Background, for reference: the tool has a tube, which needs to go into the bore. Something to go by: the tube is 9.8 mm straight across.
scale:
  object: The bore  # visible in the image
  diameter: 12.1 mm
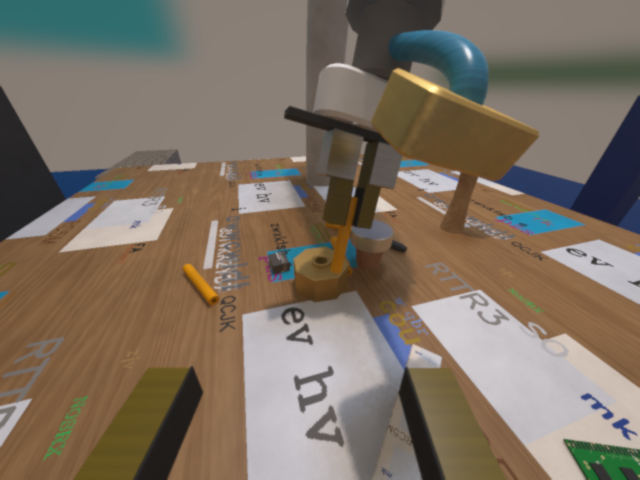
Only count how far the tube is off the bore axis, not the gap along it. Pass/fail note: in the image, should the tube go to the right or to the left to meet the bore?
To the left

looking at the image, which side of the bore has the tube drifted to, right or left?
right

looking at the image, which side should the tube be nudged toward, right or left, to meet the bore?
left

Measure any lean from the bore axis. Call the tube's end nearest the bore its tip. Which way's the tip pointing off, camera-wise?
Toward the camera.

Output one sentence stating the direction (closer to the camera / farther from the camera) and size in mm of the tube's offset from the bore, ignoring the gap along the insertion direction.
The tube is 19 mm closer to the camera.

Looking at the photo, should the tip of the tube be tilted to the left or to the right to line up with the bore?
To the right.

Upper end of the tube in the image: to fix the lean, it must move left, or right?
left
